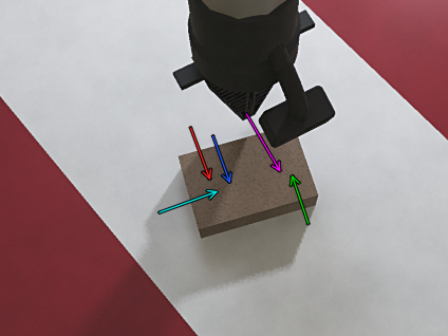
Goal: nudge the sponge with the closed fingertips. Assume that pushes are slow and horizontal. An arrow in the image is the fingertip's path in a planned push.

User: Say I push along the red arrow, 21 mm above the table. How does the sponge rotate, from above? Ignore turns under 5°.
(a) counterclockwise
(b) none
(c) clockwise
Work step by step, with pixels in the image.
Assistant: The push goes from (190, 127) to (209, 178).
In the image, it goes mostly down.
The center of mass is at (247, 180).
The push's line passes left of the center of mass.
Pushing down, left of the center of mass, turns it counterclockwise.
Answer: a
